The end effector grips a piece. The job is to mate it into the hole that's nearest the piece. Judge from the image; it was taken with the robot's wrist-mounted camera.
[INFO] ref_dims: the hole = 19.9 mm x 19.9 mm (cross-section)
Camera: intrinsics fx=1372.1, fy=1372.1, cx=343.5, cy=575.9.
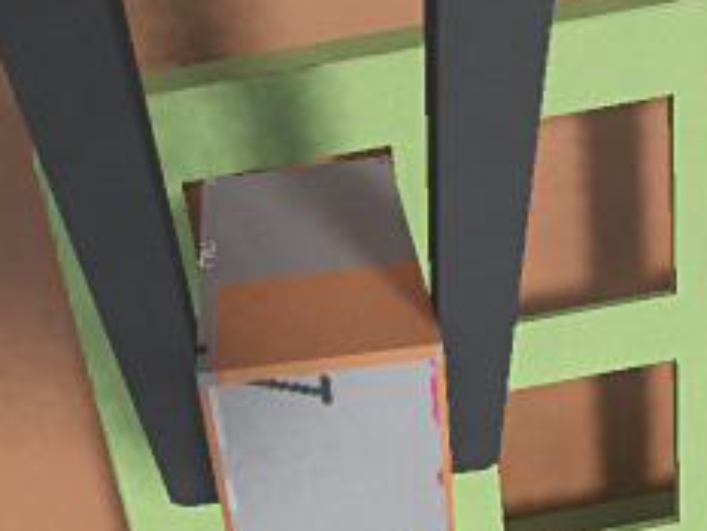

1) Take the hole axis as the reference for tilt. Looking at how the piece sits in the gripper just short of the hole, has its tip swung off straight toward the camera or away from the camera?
Its tip has swung 3.8° toward the camera.
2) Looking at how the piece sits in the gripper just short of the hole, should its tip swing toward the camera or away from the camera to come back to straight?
Its tip should swing 3.8° away from the camera.
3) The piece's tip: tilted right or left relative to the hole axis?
Right
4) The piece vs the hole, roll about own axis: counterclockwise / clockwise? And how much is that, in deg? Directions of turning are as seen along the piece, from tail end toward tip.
2.0 degrees clockwise
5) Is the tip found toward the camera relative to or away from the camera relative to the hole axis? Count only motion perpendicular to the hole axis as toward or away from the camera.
Toward
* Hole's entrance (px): [303, 266]
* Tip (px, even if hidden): [306, 252]
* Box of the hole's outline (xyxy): [181, 144, 416, 379]
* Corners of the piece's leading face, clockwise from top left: [211, 182], [381, 161], [394, 317], [236, 337]
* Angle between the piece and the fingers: 66.8 degrees
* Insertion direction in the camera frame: [-0.13, -0.51, 0.85]
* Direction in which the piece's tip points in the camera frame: [-0.07, -0.59, 0.81]
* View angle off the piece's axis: 22.8 degrees
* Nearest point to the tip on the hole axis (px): [309, 284]
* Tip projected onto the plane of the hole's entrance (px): [300, 235]
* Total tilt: 5.9 degrees
